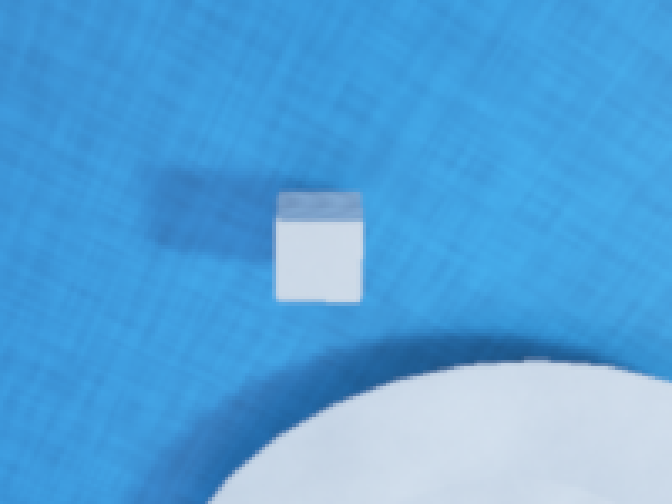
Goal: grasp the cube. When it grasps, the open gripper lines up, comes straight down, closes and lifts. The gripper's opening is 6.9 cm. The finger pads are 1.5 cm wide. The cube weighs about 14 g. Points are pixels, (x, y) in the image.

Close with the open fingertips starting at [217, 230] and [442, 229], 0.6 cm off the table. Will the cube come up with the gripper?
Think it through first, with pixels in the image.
Way in: clear.
The fingers overlap it by 1.9 cm from their tips.
Width at the pads: 2.5 cm
Once gripped, the pads press on it head-on.
Weight: about 14 g
Center of mass: [318, 245], 0.2 cm horizontally from the middle of where it's gripped
The pads can hold that.
Answer: Yes.
